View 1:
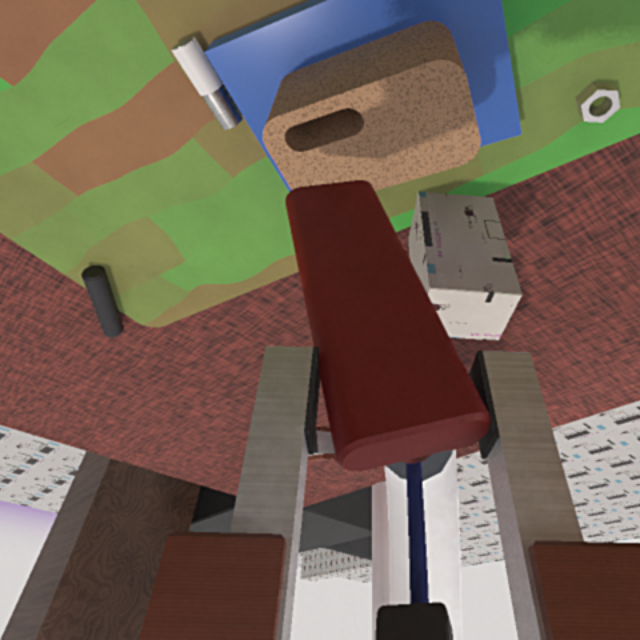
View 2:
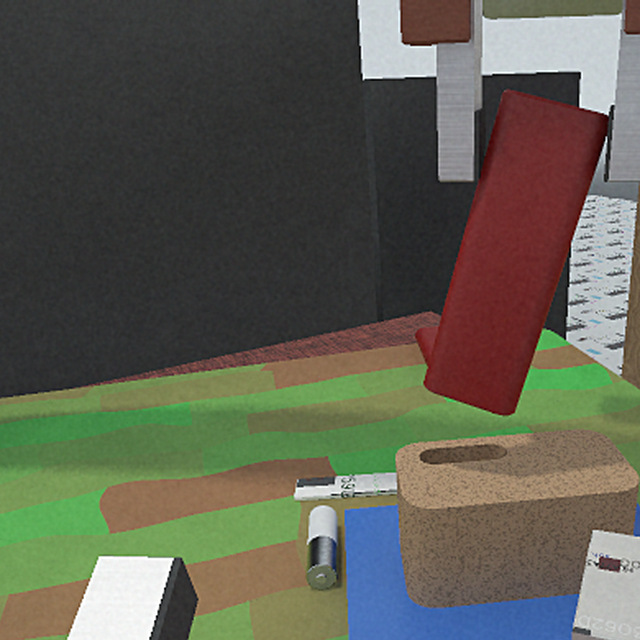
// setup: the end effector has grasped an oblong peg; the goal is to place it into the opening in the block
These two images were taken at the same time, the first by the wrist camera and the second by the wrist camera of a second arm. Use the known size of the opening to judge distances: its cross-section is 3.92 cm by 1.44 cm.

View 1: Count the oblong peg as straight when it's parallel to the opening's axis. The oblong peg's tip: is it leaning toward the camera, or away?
away
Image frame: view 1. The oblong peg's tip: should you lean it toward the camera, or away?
toward
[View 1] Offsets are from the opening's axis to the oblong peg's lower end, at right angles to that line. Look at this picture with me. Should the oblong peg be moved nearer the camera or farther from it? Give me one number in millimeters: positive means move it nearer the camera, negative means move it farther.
+12 mm
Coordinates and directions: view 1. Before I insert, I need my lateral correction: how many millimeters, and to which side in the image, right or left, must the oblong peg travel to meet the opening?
7 mm, left
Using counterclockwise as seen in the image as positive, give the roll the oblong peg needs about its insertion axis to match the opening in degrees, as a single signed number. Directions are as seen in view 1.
22
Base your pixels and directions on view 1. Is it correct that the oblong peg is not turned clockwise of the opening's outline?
No
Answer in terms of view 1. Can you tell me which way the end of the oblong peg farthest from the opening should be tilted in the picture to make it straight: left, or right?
Left
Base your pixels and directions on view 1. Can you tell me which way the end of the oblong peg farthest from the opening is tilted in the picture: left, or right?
Right
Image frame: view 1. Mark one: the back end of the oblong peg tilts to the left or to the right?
right
